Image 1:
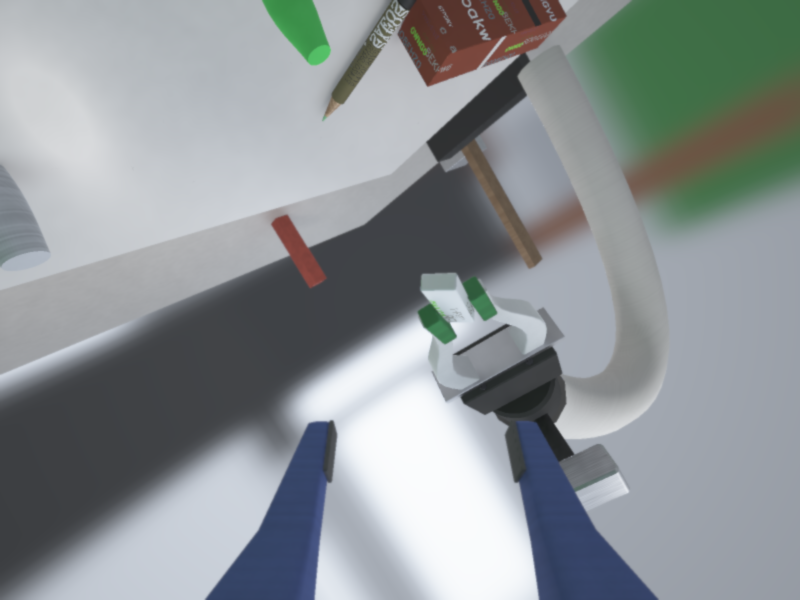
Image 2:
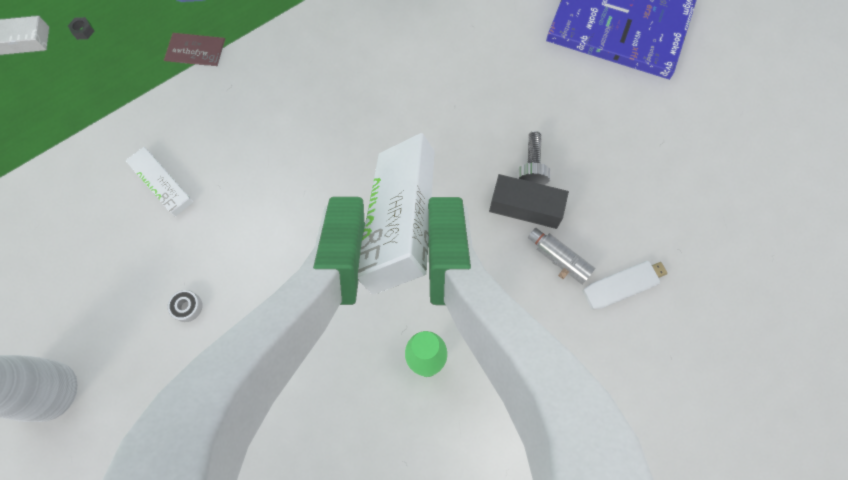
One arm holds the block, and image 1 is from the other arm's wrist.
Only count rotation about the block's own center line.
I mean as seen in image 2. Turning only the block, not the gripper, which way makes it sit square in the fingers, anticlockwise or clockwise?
clockwise
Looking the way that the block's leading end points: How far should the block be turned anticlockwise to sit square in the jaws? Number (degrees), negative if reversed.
-31
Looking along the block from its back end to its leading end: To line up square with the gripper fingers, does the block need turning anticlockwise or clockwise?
clockwise
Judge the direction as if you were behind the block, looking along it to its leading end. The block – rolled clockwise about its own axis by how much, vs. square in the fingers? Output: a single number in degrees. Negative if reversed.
-31
